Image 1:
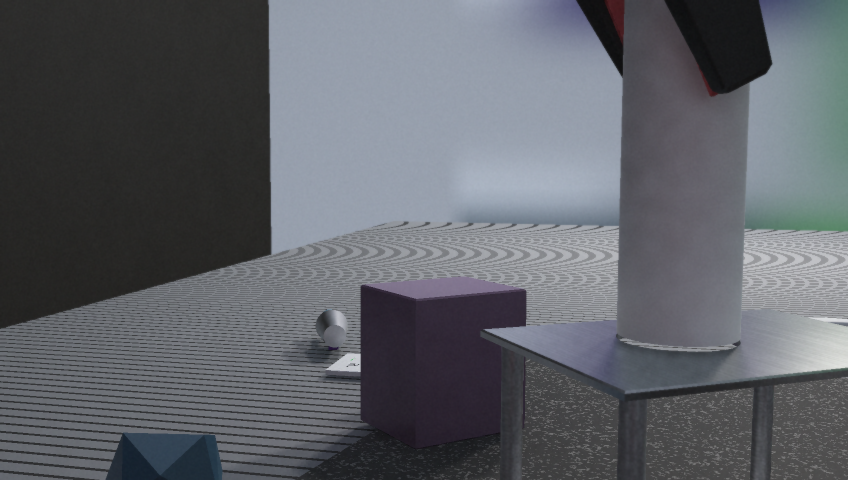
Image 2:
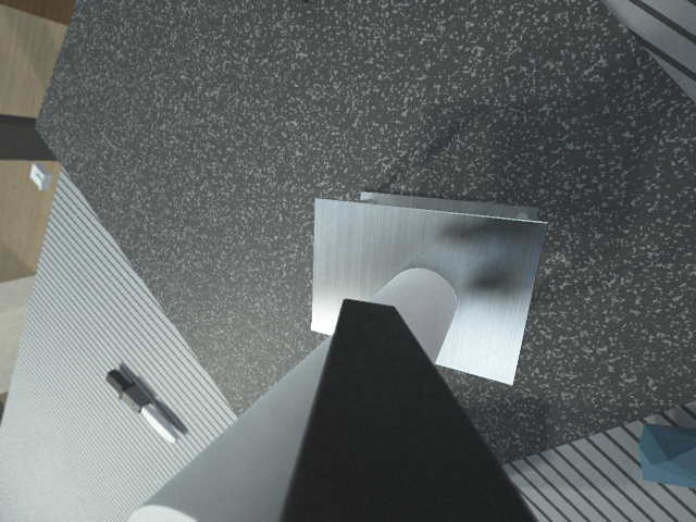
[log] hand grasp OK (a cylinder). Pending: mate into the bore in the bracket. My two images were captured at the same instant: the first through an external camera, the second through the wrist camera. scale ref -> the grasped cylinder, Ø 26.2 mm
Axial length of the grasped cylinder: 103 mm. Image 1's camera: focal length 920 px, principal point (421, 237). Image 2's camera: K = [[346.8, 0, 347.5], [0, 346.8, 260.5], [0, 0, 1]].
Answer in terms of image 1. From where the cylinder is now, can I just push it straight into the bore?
Yes. It's lined up and straight, so push it straight in.
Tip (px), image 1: (677, 334)
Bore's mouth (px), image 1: (677, 338)
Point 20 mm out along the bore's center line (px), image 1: (680, 248)
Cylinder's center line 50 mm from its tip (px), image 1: (684, 104)
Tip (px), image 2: (419, 302)
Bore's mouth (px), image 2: (420, 301)
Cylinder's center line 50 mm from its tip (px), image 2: (372, 369)
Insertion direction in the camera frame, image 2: [0.42, -0.23, 0.88]
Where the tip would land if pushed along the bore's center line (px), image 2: (420, 301)
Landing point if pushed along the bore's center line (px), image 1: (677, 338)
